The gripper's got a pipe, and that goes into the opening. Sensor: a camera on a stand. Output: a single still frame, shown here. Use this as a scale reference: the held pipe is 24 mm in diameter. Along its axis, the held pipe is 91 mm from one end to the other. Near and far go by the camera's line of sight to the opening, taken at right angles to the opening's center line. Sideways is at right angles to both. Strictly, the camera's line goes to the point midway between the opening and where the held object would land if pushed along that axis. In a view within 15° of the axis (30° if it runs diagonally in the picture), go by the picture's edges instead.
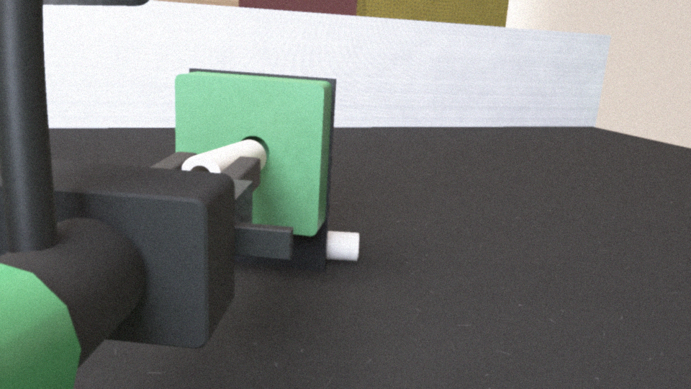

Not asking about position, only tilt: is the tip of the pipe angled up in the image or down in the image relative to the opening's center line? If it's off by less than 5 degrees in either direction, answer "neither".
neither

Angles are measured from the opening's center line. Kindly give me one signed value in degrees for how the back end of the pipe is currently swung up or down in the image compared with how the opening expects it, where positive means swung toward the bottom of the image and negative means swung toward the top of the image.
-3°

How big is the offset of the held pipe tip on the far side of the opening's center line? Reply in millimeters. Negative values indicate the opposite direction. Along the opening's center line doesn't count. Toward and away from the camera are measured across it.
-1.4

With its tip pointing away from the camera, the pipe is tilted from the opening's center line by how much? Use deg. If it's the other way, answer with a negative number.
3

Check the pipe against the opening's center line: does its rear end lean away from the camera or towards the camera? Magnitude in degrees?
3 degrees towards

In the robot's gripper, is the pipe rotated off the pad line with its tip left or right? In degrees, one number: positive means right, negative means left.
4
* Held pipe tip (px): [249, 157]
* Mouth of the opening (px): [253, 152]
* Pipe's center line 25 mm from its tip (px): [238, 161]
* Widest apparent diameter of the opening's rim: 34 px
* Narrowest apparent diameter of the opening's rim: 31 px
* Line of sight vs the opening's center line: 21 degrees
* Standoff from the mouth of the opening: 14.2 mm
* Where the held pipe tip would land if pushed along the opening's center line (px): [256, 153]
